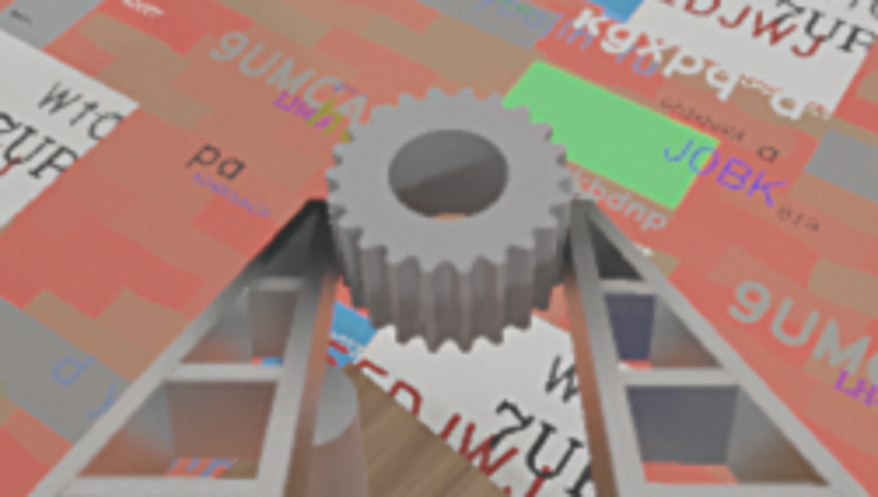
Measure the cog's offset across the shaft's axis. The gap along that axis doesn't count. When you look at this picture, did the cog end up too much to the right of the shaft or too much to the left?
right
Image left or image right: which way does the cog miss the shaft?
Image right
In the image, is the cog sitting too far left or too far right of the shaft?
Right
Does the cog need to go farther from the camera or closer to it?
Closer to the camera, by 17.8 mm.
